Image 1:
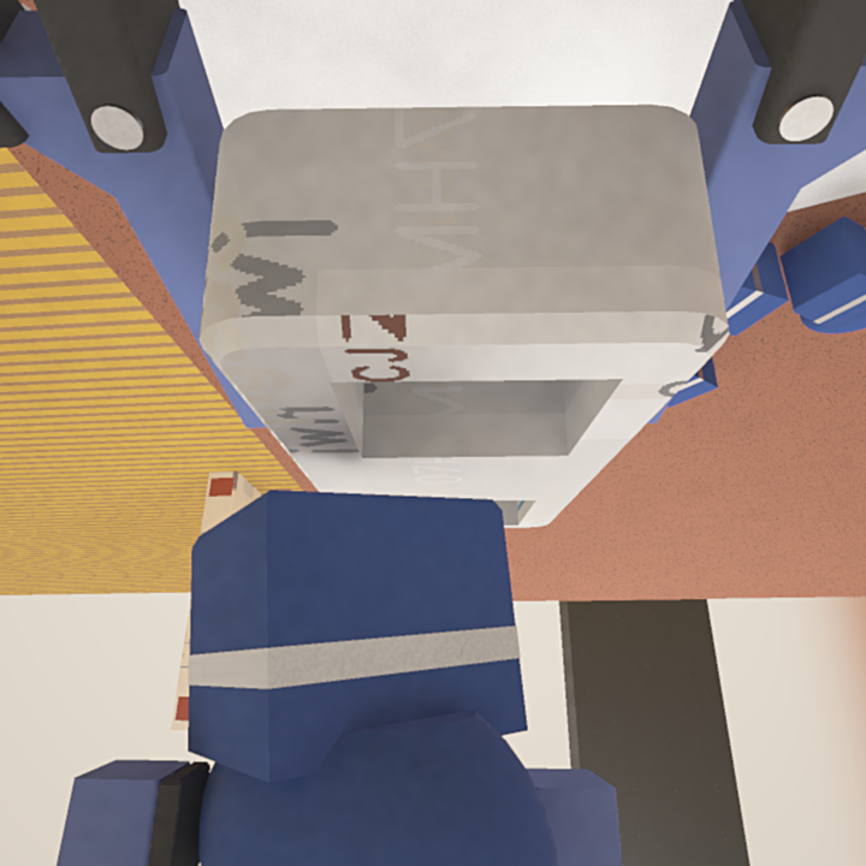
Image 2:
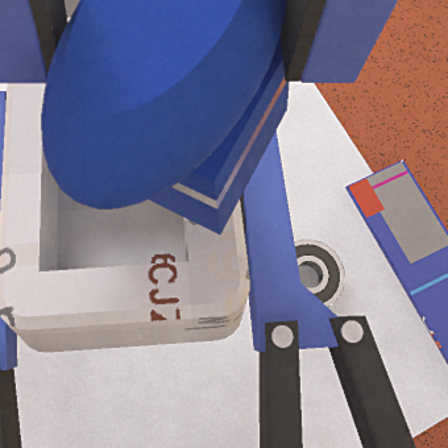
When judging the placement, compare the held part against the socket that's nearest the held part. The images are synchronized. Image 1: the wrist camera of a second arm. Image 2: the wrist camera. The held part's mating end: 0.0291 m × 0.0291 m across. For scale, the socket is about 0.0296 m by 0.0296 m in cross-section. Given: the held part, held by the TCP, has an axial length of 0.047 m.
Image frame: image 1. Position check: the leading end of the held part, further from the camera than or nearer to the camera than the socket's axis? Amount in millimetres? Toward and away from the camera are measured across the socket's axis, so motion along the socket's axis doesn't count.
6.8 mm further
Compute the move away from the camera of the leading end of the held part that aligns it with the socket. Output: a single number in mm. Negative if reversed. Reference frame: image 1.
-6.8
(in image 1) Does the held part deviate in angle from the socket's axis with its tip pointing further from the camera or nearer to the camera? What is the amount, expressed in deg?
0°
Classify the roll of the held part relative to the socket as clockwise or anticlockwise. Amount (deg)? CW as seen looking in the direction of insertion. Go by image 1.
33° clockwise
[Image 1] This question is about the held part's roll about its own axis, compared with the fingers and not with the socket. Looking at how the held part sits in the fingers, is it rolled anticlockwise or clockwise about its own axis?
Clockwise
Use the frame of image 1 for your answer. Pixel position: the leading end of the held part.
(339, 518)
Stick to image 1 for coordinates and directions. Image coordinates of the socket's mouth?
(469, 425)
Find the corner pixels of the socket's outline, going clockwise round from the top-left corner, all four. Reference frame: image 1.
(330, 382), (623, 378), (568, 456), (362, 458)
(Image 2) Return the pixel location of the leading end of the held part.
(188, 142)
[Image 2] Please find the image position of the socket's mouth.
(111, 196)
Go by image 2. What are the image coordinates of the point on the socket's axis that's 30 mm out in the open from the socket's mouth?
(95, 129)
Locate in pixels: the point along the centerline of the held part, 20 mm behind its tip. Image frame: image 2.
(179, 92)
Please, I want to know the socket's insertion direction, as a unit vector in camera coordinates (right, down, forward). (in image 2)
[0.04, 0.51, 0.86]
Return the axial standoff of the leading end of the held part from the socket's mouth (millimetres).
10.2
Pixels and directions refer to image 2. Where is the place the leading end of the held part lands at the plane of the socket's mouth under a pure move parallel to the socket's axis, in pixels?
(188, 164)
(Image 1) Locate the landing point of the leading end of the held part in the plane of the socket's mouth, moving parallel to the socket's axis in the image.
(341, 441)
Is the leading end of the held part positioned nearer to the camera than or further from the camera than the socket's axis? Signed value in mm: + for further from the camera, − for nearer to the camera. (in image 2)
5.1
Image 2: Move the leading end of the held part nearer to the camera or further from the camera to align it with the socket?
Nearer
